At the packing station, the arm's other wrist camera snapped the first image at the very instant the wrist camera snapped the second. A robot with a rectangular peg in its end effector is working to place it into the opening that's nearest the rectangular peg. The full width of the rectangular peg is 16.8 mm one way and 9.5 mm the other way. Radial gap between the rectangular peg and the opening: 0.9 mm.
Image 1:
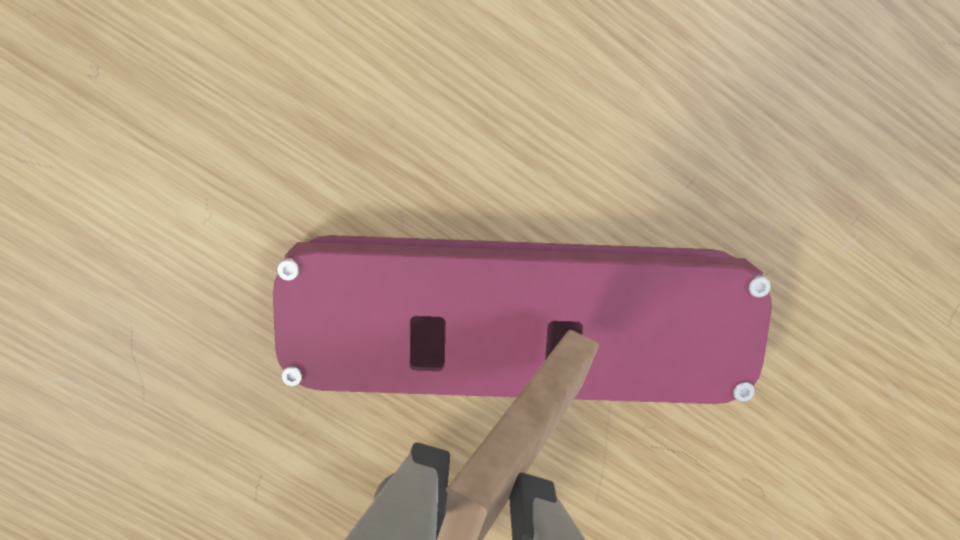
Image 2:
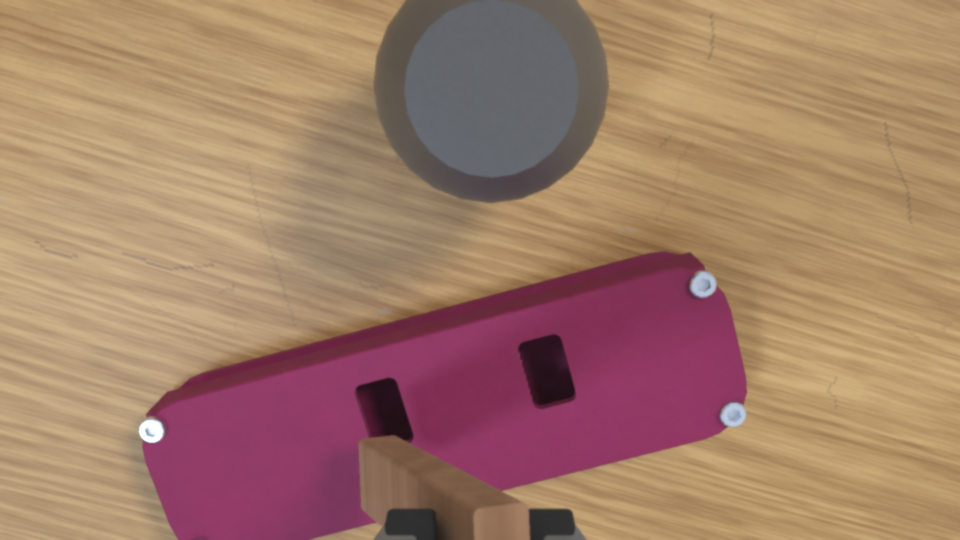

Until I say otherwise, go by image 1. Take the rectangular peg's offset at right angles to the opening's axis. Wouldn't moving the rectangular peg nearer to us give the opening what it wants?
No
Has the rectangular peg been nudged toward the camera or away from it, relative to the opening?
Toward it
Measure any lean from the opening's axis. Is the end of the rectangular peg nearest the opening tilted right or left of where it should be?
right
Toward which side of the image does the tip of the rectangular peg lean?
Right
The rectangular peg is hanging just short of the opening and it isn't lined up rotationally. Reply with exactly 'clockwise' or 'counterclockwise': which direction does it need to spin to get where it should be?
counterclockwise
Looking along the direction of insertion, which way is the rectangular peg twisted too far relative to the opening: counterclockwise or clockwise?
clockwise
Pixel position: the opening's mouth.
[563, 348]
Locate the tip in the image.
[574, 359]
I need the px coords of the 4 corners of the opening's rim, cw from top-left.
[547, 320], [583, 321], [579, 376], [544, 375]
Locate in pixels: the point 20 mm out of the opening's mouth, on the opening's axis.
[571, 375]
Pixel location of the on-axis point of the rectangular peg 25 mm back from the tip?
[543, 403]
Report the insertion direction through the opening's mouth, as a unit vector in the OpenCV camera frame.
[0.00, -0.28, 0.96]
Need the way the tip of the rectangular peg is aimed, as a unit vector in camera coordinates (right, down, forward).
[0.42, -0.35, 0.83]
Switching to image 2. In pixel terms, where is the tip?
[379, 473]
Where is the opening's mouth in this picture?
[384, 414]
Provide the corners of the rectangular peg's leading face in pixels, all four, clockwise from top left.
[358, 439], [397, 434], [400, 506], [361, 511]
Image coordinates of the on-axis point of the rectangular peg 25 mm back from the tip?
[411, 494]
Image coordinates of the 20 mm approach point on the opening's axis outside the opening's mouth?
[375, 446]
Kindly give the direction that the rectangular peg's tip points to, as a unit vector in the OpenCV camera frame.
[-0.36, 0.02, 0.93]
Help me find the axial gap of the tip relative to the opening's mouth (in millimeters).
22.3
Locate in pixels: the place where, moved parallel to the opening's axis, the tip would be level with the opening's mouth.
[389, 435]
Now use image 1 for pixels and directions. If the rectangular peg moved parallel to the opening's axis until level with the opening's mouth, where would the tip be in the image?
[566, 331]
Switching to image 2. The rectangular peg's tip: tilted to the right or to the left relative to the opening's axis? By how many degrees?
17.3° left
